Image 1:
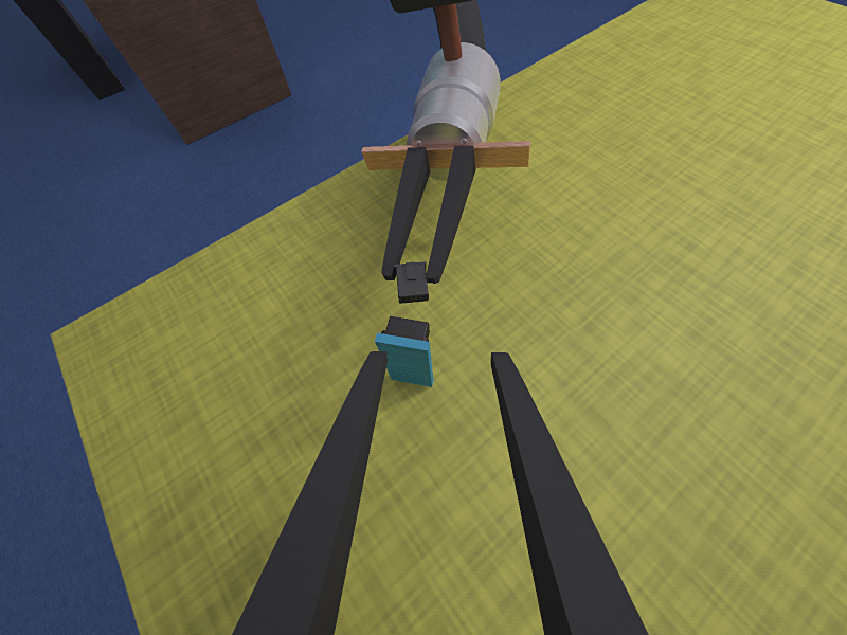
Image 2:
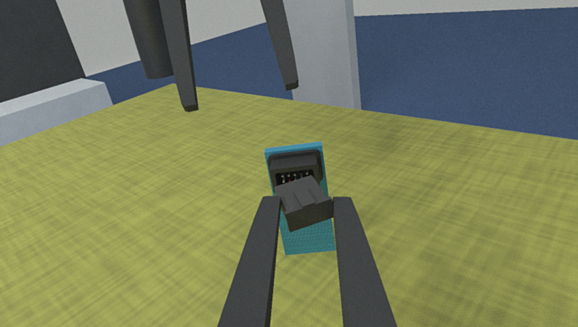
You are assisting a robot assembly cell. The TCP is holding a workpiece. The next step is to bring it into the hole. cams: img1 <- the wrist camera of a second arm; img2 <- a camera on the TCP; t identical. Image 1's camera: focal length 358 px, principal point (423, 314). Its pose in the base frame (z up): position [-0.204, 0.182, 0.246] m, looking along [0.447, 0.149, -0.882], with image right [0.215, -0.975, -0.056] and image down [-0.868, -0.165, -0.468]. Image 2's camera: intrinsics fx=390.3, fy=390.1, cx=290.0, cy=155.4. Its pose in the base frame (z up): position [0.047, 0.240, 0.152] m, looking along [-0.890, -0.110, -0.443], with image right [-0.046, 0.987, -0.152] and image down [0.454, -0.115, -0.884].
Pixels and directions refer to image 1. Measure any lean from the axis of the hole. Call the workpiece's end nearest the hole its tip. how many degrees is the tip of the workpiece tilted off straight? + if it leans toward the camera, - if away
+3.0°
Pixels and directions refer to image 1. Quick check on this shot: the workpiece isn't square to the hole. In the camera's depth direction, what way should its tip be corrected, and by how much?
Away from the camera, 3.0°
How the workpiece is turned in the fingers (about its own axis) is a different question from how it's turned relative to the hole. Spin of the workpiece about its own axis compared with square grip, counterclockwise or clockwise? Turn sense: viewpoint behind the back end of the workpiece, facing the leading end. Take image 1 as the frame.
Counterclockwise
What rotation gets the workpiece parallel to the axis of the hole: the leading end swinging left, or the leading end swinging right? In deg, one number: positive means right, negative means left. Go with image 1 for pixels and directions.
-17.5
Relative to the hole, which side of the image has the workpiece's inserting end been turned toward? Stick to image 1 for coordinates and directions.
Right
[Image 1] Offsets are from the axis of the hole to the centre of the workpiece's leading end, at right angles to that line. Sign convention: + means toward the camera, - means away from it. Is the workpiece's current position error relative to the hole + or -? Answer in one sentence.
The error is +.
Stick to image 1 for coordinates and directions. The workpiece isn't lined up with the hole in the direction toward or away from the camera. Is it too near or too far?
Too near
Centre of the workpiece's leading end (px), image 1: (413, 299)
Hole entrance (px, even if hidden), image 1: (410, 324)
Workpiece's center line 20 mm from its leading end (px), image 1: (410, 271)
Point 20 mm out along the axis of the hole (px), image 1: (417, 295)
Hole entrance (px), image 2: (295, 179)
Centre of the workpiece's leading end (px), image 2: (294, 188)
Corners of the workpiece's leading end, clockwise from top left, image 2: (273, 186), (311, 174), (315, 190), (277, 202)
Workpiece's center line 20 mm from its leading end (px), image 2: (308, 211)
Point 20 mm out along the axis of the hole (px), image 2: (293, 202)
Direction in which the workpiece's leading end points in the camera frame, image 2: [-0.26, -0.38, 0.88]
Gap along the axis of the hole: 15.0 mm
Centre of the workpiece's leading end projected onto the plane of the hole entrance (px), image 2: (295, 172)
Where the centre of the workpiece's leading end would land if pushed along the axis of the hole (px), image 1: (407, 321)
